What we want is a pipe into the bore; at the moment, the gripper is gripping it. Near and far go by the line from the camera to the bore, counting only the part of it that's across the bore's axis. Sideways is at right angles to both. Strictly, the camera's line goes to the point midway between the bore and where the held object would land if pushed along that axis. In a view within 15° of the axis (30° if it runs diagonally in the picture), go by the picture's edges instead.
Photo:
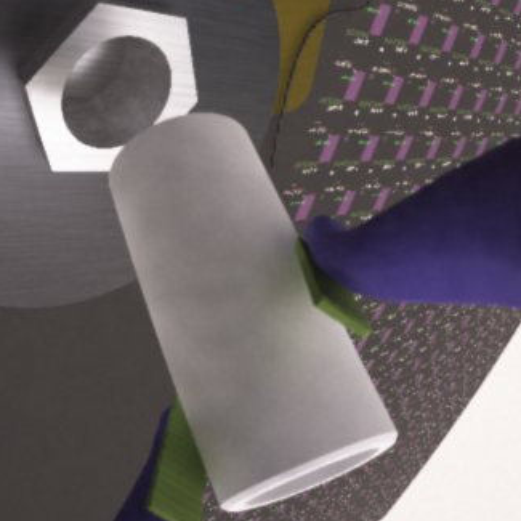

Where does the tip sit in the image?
(180, 165)
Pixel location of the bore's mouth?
(118, 94)
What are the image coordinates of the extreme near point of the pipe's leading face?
(140, 132)
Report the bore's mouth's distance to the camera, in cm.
16.1 cm
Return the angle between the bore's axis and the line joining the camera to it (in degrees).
38
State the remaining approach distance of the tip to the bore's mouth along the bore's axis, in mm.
35.4 mm
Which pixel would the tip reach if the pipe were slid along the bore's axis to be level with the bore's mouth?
(105, 94)
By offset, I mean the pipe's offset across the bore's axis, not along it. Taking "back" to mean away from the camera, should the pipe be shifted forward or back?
back
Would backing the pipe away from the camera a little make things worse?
No
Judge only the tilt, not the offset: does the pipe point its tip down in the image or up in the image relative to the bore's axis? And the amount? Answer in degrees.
21° up
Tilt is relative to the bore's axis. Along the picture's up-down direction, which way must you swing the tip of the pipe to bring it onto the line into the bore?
Downward
